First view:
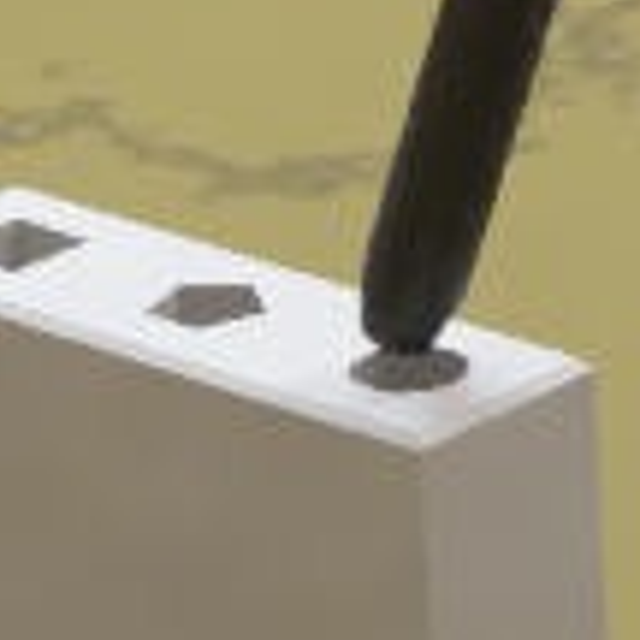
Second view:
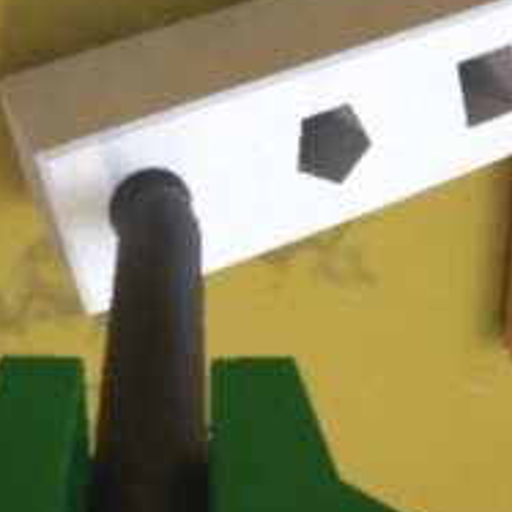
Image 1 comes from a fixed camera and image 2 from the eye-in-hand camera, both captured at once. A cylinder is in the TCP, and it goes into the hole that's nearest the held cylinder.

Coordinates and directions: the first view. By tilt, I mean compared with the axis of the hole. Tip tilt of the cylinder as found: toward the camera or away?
As found, the tip is tilted 9° away from the camera.

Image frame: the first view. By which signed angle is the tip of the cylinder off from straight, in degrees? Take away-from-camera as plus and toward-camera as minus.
+9°

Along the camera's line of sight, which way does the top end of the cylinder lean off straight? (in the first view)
Toward the camera

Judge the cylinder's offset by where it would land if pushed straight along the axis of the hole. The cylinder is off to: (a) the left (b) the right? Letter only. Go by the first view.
a

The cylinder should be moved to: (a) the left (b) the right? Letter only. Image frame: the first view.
b

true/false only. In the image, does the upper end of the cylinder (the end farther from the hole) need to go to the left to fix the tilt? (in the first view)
true

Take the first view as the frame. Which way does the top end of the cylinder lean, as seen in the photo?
Right

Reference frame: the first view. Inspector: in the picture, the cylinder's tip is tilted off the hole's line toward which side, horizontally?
Left
